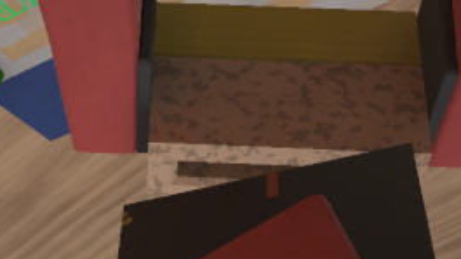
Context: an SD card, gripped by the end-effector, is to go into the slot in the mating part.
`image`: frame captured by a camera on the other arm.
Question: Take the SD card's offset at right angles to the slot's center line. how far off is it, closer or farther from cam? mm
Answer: closer, 26 mm
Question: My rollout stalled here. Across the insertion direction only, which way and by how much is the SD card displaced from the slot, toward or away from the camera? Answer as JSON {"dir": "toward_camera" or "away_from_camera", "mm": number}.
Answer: {"dir": "toward_camera", "mm": 26}
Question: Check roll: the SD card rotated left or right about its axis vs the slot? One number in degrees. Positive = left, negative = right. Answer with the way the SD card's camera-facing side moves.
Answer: 18
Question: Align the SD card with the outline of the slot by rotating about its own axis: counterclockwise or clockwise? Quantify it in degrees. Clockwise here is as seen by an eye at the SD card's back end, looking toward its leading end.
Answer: 18 degrees clockwise
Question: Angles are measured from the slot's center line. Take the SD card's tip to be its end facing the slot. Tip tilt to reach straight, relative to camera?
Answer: 14° toward the camera.
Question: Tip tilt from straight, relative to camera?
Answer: 14° away from the camera.
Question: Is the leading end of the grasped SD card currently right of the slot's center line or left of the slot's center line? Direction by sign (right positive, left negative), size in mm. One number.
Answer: -2
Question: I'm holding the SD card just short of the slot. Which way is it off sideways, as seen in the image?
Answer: Left.
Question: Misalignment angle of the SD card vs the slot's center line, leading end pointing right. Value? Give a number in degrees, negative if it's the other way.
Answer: -1
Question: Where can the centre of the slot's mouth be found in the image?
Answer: (284, 177)
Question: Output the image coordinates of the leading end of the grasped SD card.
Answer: (265, 183)
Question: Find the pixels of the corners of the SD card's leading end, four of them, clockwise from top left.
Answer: (124, 203), (411, 140), (414, 163), (131, 223)
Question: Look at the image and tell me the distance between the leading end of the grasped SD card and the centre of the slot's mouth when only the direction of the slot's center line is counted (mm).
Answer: 25
